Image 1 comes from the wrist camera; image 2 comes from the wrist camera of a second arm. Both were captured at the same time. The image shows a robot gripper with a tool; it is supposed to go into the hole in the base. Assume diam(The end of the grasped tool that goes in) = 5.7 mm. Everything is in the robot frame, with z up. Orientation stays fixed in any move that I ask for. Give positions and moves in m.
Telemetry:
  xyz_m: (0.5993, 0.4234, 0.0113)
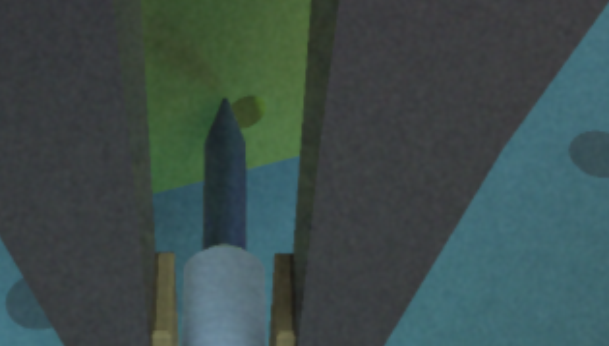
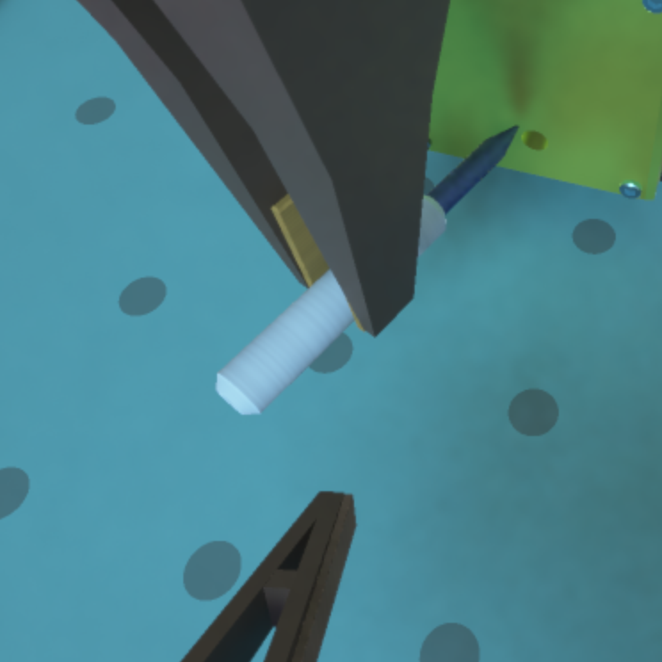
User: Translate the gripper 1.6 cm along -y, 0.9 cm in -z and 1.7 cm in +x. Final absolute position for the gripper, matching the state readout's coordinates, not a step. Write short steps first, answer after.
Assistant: Now at (0.5993, 0.4234, 0.0113)
Move by (0.0170, -0.0160, -0.0090)
x: 0.5993 + 0.0170 = 0.6163
y: 0.4234 - 0.0160 = 0.4074
z: 0.0113 - 0.0090 = 0.0023
Final answer: (0.6163, 0.4074, 0.0023)
